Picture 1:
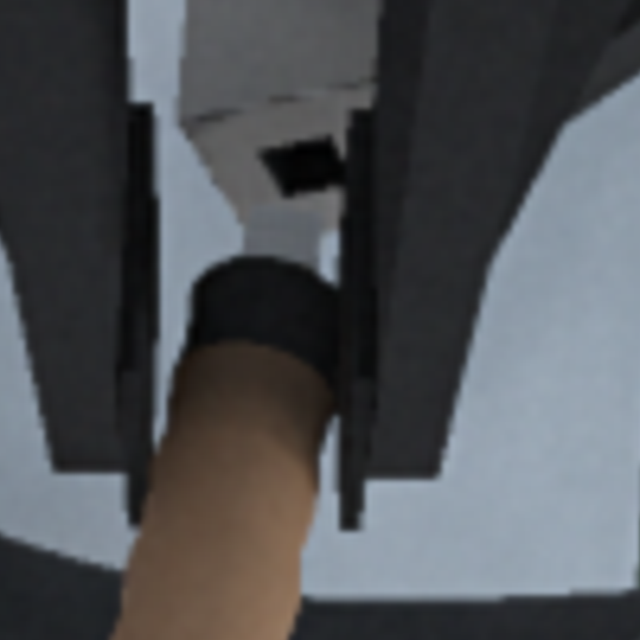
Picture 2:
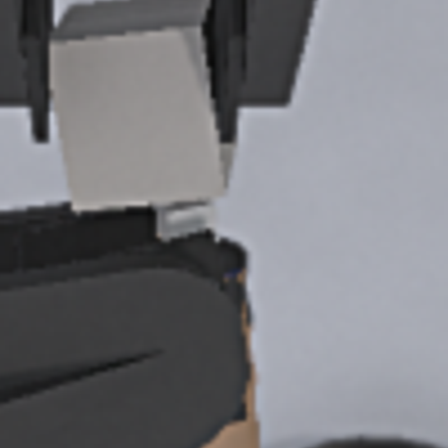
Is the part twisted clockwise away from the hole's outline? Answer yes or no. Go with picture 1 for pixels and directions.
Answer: Yes

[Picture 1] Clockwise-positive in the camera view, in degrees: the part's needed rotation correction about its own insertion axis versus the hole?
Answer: -22°

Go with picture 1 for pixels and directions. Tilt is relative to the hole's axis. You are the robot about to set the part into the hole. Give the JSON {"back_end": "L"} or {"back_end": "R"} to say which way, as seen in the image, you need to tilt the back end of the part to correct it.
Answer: {"back_end": "R"}

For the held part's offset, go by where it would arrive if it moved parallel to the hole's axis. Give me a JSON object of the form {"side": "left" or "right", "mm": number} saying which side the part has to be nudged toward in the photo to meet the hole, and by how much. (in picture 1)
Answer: {"side": "right", "mm": 1.1}

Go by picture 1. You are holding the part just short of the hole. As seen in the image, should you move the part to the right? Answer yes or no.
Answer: Yes

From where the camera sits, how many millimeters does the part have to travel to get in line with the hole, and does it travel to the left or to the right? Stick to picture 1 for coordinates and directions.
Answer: 1.1 mm, to the right

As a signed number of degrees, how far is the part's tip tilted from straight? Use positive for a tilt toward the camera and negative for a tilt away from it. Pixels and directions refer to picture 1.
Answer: -2°

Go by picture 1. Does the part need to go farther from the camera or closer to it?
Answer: Closer to the camera, by 2.7 mm.

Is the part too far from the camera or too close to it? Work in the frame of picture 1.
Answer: Too far from the camera, by 2.7 mm.

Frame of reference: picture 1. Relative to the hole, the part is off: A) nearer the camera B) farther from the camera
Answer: B
